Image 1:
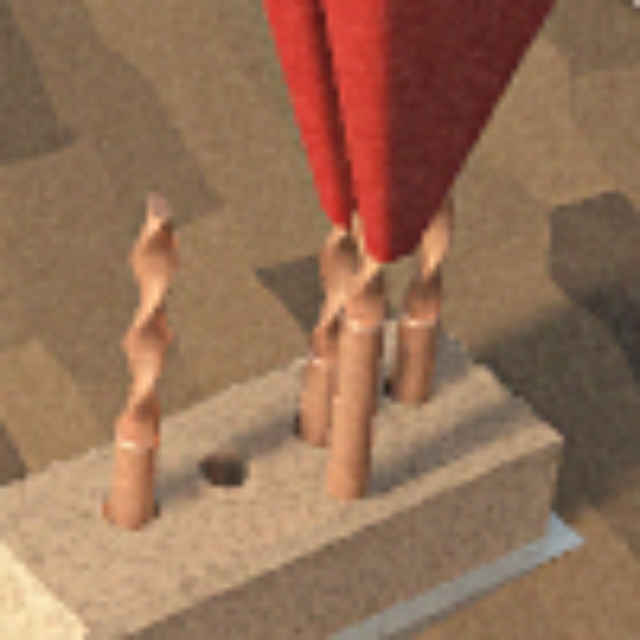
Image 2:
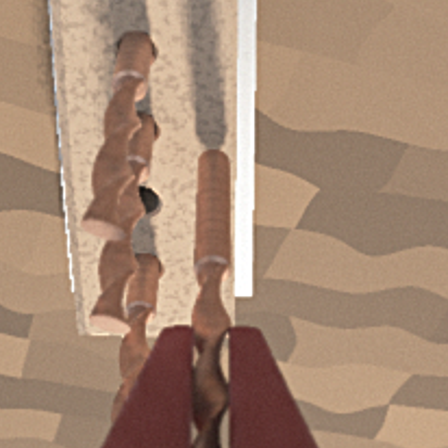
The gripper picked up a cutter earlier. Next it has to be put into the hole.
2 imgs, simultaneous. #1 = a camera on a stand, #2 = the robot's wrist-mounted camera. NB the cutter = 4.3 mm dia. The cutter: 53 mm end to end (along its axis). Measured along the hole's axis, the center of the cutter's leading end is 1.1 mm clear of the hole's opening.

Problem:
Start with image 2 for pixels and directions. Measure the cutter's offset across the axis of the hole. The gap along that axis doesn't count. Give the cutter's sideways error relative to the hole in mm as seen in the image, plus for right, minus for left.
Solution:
+9.4 mm
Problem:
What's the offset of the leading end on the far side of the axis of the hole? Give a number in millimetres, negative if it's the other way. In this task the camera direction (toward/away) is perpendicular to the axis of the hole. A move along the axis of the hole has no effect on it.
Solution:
-8.5
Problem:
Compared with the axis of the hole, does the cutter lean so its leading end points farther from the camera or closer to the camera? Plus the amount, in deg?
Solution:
closer, 1 degree
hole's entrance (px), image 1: [226, 469]
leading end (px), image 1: [346, 490]
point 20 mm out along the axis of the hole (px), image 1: [241, 321]
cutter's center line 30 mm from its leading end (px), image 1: [370, 266]
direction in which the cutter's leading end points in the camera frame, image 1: [-0.04, 0.70, 0.71]
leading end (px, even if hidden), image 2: [213, 160]
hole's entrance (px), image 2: [142, 202]
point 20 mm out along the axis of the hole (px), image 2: [130, 291]
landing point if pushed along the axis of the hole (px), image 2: [213, 156]
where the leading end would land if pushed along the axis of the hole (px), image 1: [345, 498]
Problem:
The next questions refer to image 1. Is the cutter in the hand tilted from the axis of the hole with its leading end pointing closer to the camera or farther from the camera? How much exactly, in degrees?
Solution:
farther, 1 degree
